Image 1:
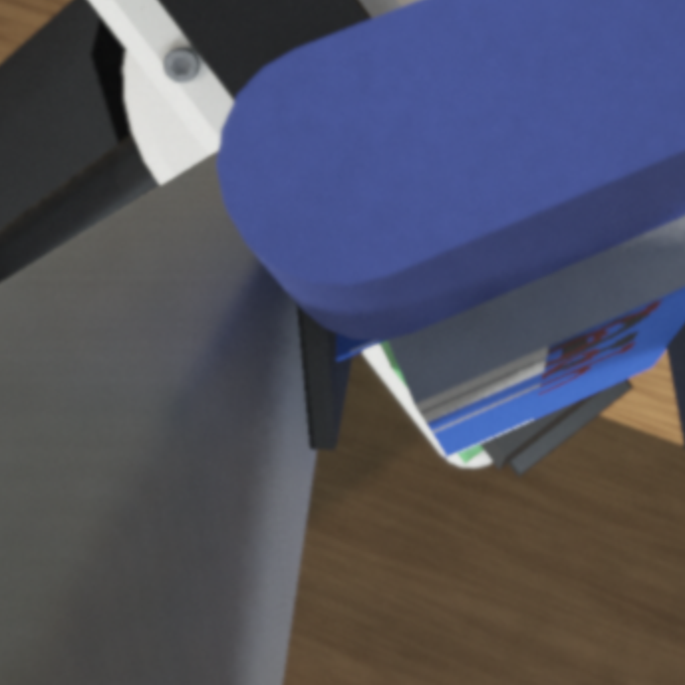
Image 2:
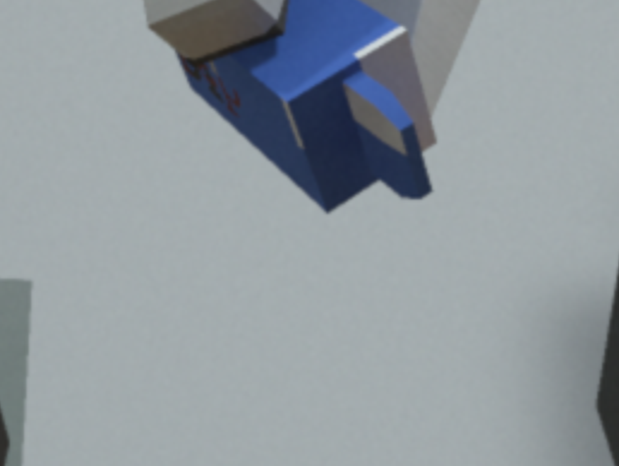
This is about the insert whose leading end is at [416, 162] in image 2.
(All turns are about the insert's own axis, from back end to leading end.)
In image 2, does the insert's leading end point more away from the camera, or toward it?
Toward
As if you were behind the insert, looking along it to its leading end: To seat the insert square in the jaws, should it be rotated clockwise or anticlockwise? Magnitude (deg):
Clockwise, 23.5 deg
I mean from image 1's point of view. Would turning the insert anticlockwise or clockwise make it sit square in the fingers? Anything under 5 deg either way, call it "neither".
Clockwise
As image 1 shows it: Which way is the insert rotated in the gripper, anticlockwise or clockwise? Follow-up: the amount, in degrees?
Anticlockwise, 23.5 deg
